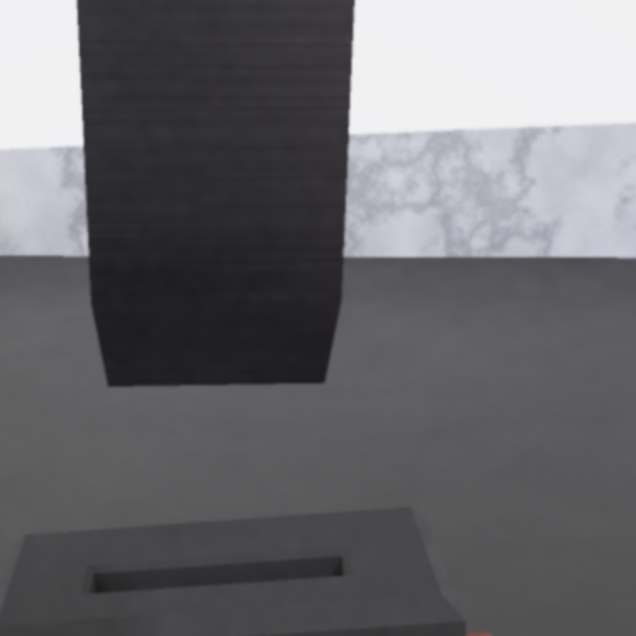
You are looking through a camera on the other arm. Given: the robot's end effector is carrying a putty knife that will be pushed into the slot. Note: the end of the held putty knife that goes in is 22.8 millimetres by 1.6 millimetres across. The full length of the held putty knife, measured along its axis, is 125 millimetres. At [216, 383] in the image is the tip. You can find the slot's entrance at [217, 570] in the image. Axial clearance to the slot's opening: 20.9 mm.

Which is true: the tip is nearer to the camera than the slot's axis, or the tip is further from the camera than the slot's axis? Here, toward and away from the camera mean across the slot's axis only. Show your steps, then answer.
Tip at [216, 383], slot at [217, 570]
Gap along the axis ≈ 20.9 mm
Pushed straight in, it lands at [232, 580]
Its miss has a component of 11.7 px nearer to the camera
Scale that way ≈ 4.39 px/mm
Offset = 11.7 / 4.39 = 2.7 mm
Answer: nearer
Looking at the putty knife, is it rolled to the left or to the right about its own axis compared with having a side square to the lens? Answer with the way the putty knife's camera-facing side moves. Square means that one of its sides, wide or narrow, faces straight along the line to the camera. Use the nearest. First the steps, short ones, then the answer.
Across its tip, its midline runs from [109, 385] to [323, 382]
Square to the camera, that would run from [109, 383] to [323, 383]
So it's rolled about 3° to the right
Answer: right
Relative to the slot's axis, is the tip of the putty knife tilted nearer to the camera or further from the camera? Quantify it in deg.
further, 1°
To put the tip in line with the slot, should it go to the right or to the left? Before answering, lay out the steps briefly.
Tip at [216, 383], slot at [217, 570]
Gap along the axis ≈ 20.9 mm
Pushed straight in, it lands at [232, 580]
Its miss has a component of 14.9 px to the right
Scale that way ≈ 9.71 px/mm
Offset = 14.9 / 9.71 = 1.5 mm
Answer: left
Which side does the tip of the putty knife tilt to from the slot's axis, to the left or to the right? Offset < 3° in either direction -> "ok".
left
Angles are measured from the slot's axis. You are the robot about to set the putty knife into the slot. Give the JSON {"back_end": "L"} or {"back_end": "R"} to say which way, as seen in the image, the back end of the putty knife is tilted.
{"back_end": "R"}
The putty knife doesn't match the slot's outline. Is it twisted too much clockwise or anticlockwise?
anticlockwise
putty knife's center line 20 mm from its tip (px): [216, 162]
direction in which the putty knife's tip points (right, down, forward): [0.00, 0.89, 0.45]
